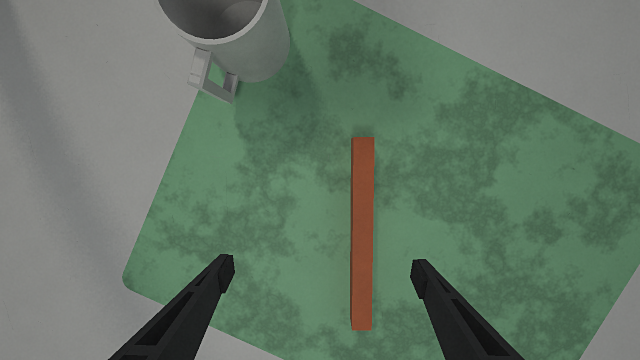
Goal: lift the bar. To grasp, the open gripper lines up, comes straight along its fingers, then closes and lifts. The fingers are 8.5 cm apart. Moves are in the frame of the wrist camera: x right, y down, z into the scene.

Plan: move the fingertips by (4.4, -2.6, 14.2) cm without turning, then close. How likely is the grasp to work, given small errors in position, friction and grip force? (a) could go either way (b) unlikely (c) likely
a
